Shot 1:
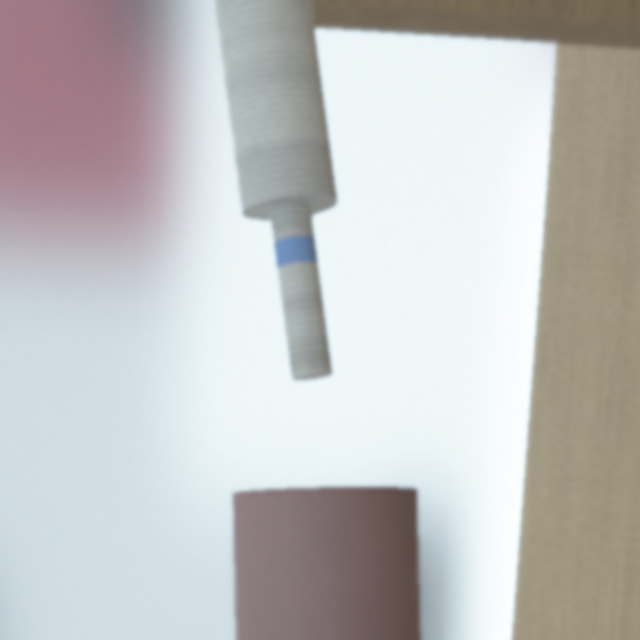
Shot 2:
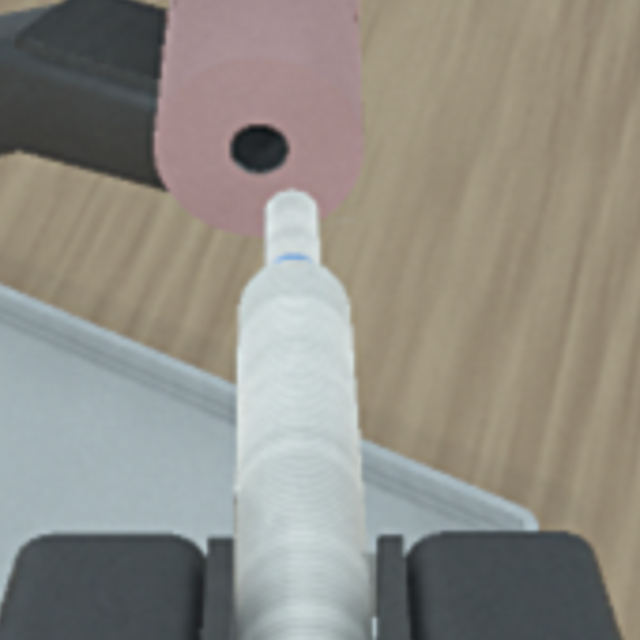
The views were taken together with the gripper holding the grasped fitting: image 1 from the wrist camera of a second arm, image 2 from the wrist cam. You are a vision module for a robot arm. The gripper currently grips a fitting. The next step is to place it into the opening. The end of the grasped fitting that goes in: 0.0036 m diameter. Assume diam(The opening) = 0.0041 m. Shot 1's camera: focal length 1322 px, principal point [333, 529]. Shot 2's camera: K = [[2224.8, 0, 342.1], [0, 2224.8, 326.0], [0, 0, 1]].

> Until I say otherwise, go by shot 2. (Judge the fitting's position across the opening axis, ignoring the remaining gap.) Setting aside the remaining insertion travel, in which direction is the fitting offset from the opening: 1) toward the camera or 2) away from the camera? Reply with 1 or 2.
1

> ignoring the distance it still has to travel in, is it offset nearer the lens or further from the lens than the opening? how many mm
nearer the lens, 1 mm

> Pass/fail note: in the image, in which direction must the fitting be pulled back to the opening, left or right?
Left

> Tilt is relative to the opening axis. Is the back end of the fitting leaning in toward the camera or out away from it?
toward

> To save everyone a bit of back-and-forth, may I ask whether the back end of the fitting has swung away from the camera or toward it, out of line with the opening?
Toward
